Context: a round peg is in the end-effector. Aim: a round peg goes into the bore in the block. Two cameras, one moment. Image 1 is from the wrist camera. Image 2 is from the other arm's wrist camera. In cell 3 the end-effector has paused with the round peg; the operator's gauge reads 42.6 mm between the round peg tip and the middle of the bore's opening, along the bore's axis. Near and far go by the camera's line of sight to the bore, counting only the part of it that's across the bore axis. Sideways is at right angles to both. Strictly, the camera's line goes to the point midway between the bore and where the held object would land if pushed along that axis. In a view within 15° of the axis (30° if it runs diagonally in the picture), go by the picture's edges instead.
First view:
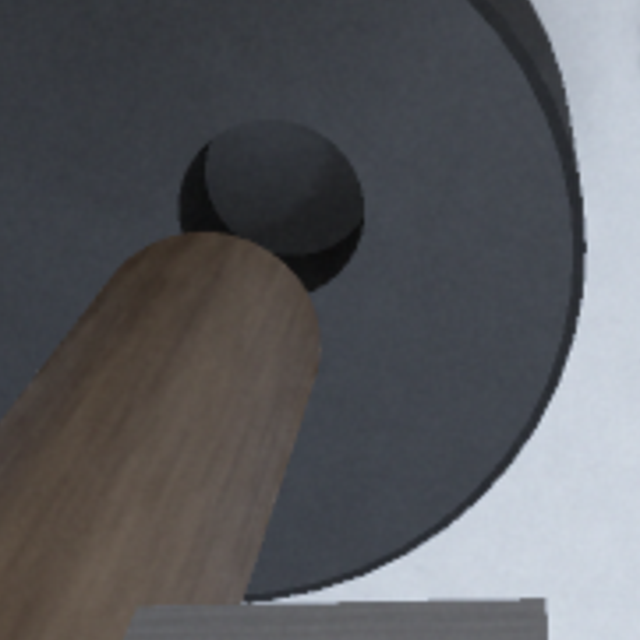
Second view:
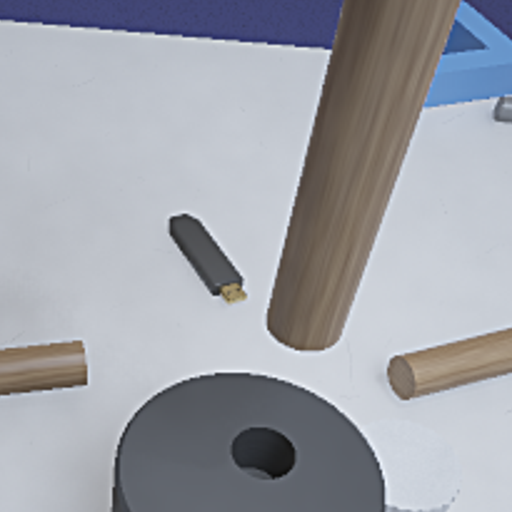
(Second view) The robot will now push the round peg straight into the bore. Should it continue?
Yes. It's lined up and straight, so slide it straight in.

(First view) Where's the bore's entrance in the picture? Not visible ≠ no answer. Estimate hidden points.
[271, 210]

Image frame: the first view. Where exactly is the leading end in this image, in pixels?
[206, 343]

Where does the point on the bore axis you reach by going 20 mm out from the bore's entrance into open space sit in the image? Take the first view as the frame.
[244, 263]

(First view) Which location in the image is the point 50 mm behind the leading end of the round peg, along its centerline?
[53, 631]

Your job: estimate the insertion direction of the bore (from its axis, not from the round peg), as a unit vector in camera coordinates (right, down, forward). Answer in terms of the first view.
[-0.05, -0.21, 0.98]

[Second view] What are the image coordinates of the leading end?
[303, 324]

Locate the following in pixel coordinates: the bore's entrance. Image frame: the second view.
[263, 452]

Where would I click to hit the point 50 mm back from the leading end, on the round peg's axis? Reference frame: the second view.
[377, 79]

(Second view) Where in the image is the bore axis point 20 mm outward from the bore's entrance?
[280, 398]

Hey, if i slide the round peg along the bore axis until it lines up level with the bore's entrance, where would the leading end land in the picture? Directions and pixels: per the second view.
[264, 453]

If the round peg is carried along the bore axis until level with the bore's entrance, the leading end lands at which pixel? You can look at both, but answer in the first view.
[272, 212]
